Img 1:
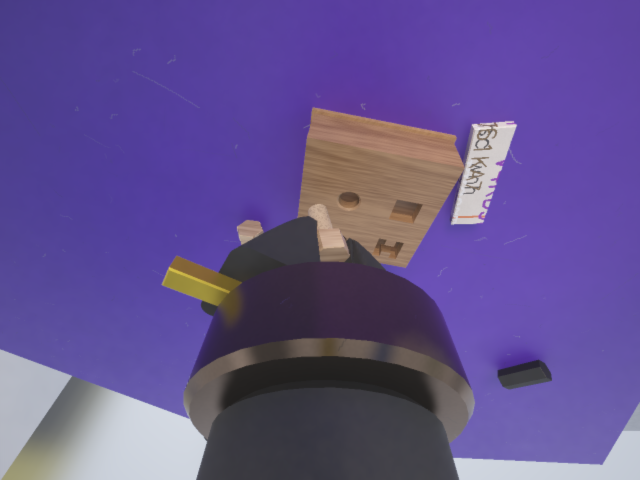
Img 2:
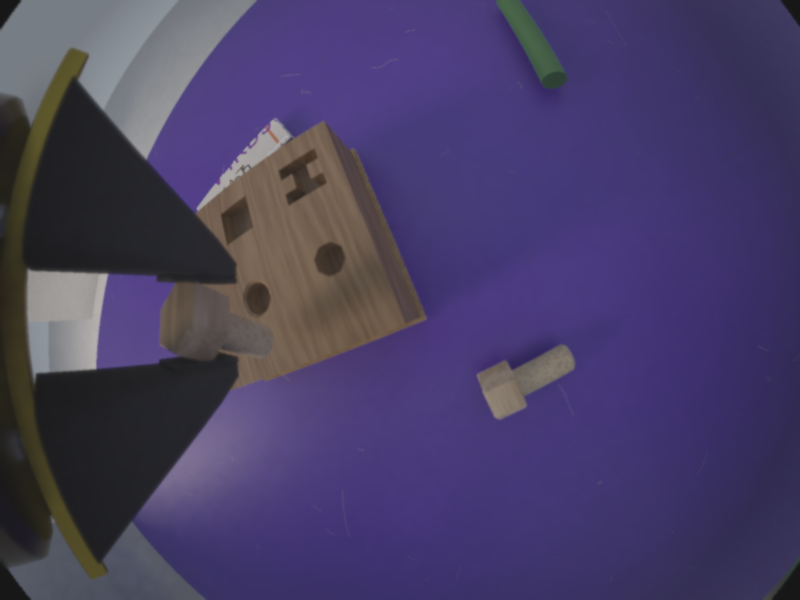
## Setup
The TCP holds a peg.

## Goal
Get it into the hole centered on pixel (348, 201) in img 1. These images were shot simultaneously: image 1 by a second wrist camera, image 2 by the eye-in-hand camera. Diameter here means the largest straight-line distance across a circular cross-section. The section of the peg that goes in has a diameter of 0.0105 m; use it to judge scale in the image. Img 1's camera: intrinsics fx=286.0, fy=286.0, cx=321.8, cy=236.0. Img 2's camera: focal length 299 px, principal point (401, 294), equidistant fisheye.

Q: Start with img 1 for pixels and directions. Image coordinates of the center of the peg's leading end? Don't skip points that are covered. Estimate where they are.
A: (317, 209)
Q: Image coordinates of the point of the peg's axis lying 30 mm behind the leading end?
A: (329, 252)
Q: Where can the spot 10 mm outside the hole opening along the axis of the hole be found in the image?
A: (347, 213)
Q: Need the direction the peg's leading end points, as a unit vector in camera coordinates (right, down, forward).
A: [-0.20, -0.74, 0.64]
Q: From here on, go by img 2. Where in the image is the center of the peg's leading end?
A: (264, 342)
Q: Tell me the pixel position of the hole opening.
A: (256, 298)
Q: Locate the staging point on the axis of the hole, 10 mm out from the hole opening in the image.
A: (237, 298)
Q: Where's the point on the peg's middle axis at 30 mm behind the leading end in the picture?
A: (187, 318)
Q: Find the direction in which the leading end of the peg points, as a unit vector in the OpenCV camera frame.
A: [0.31, 0.31, 0.90]
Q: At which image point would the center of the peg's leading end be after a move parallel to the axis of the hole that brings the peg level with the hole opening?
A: (278, 339)
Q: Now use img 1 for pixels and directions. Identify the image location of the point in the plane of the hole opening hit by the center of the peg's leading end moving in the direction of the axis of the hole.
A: (318, 200)
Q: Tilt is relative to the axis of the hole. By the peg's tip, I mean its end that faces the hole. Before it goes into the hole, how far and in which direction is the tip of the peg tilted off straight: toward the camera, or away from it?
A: 3° toward the camera
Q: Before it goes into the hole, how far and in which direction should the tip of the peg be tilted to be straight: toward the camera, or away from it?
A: 3° away from the camera
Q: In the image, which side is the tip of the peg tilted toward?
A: Left
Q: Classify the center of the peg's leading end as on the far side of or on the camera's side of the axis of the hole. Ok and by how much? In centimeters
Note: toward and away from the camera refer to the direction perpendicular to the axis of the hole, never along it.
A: far side, 0.2 cm
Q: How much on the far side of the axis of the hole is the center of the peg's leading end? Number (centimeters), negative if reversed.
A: 0.2
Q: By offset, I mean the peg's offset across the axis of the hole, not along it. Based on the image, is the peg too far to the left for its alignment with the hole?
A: Yes
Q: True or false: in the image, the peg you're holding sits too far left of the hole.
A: True
